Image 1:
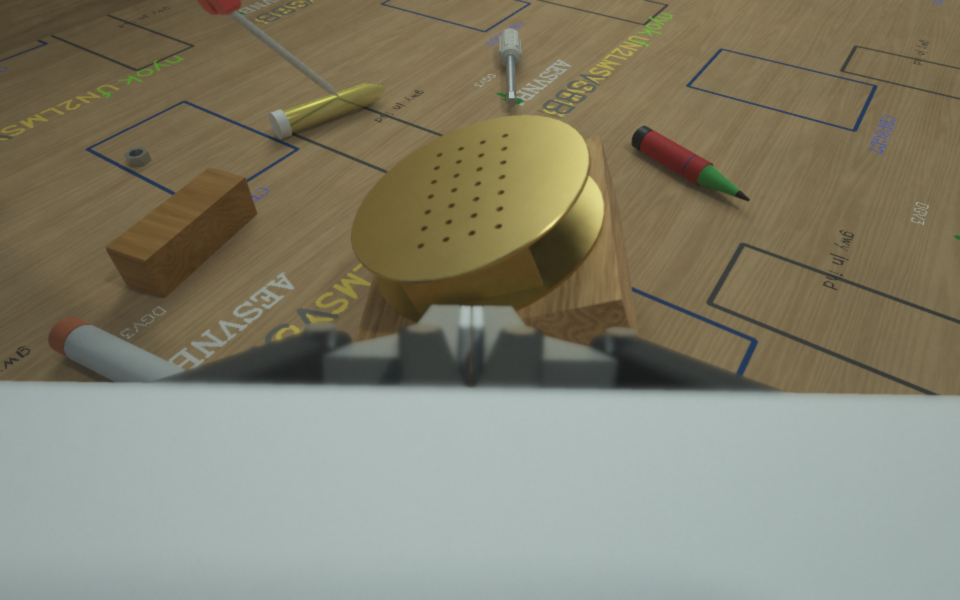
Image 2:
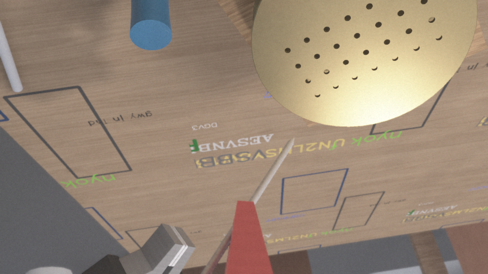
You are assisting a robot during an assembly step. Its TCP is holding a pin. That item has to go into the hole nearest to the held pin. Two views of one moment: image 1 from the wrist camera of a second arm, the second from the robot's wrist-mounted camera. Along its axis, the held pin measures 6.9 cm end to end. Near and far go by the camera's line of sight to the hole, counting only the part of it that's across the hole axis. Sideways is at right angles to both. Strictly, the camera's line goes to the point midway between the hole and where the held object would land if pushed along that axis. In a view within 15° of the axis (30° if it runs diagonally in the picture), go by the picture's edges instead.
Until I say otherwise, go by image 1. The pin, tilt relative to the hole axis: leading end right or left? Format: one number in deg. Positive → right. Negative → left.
+21

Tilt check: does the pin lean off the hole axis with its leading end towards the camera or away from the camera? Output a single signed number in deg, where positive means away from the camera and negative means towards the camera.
+13
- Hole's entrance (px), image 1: (420, 245)
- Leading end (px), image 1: (338, 96)
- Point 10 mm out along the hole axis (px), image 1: (409, 225)
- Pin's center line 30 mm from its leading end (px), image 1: (256, 32)
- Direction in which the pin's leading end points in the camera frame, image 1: [0.56, 0.32, 0.76]
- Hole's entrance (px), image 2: (287, 50)
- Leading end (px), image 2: (294, 137)
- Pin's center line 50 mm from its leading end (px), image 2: (227, 240)
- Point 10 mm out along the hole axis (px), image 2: (288, 61)
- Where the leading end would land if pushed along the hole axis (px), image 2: (289, 50)
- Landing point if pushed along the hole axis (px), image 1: (422, 244)

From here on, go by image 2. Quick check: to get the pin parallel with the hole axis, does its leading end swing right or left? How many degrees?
Left, 24°

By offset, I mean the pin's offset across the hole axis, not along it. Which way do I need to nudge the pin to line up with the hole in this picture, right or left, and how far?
Left, 0.7 mm

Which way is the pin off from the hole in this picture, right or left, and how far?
Right, 0.7 mm
